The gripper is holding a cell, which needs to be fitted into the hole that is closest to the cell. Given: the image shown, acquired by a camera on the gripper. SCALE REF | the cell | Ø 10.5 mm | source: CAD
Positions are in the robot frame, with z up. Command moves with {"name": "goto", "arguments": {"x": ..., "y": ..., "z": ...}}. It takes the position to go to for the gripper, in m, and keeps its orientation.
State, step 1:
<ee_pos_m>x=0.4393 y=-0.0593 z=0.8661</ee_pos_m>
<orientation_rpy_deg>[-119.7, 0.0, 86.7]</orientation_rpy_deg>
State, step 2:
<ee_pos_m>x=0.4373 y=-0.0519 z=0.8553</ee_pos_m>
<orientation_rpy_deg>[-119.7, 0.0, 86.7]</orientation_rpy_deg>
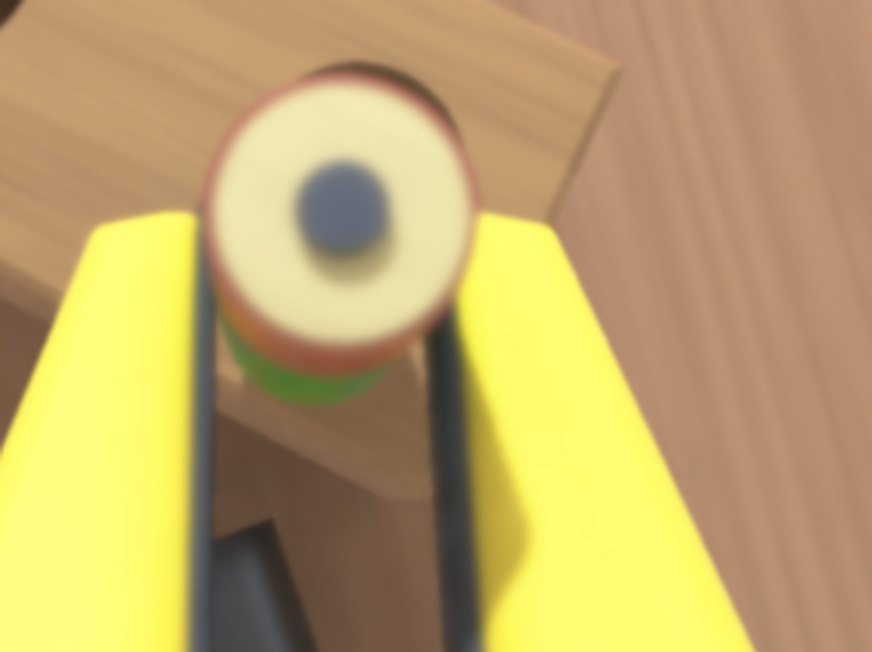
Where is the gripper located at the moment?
x=0.4373 y=-0.0519 z=0.8553
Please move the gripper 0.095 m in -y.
{"name": "goto", "arguments": {"x": 0.4373, "y": -0.1469, "z": 0.8553}}
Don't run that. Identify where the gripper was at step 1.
x=0.4393 y=-0.0593 z=0.8661
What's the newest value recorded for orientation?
[-119.7, 0.0, 86.7]
